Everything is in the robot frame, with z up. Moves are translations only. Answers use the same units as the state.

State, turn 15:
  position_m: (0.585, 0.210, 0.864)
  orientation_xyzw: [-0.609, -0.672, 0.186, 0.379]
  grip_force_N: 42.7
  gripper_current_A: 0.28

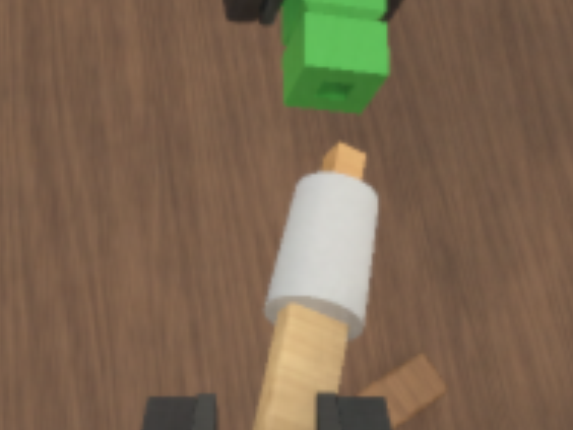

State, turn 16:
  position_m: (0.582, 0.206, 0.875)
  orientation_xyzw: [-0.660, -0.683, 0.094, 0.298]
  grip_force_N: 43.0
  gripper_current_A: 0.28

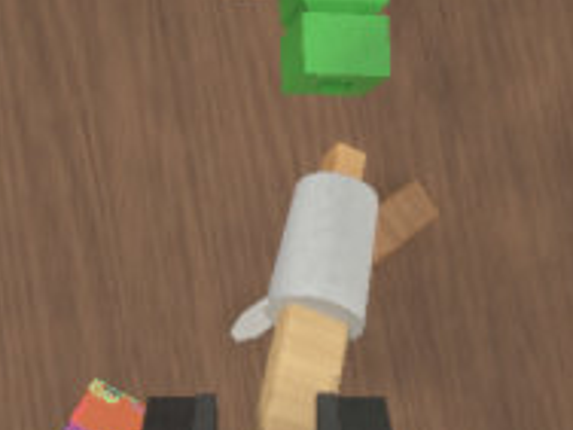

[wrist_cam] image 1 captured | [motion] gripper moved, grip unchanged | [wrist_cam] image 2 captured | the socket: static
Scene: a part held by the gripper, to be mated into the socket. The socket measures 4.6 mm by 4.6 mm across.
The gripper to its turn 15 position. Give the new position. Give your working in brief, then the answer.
Now at (0.582, 0.206, 0.875)
Move by (0.003, 0.004, -0.011)
x: 0.582 + 0.003 = 0.585
y: 0.206 + 0.004 = 0.210
z: 0.875 - 0.011 = 0.864
=> (0.585, 0.210, 0.864)
